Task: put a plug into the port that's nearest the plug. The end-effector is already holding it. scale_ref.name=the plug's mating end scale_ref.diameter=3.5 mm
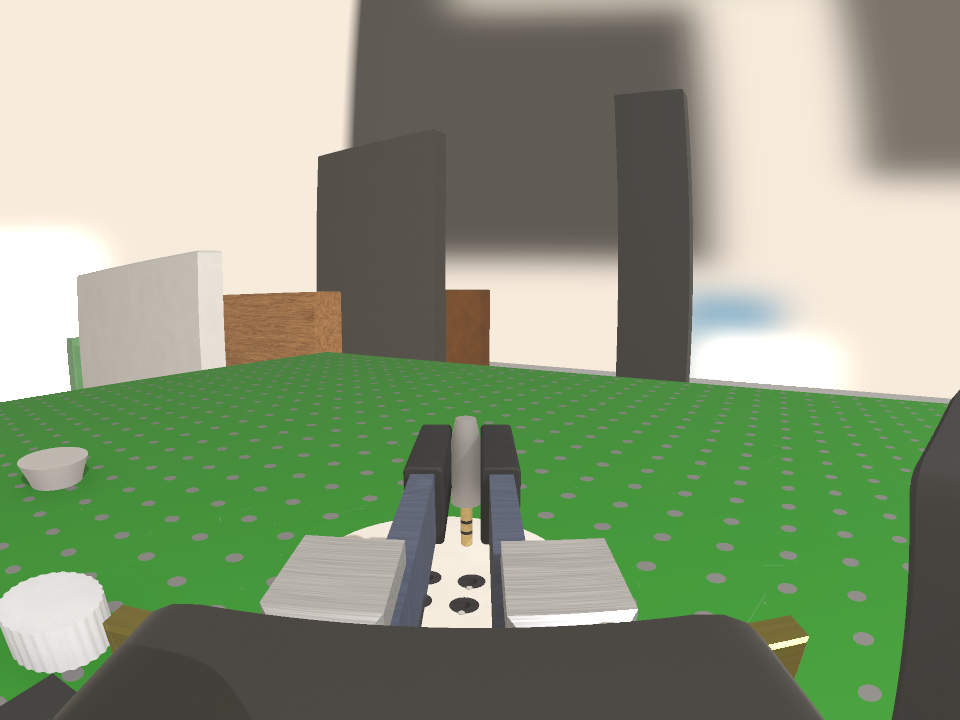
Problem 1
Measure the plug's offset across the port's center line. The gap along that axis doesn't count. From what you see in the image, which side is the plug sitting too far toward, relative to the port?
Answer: The right
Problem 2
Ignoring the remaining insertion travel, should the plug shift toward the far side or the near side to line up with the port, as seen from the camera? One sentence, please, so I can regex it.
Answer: It should shift toward the far side.
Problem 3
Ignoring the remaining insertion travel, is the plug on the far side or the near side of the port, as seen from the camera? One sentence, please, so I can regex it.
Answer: It is on the near side.
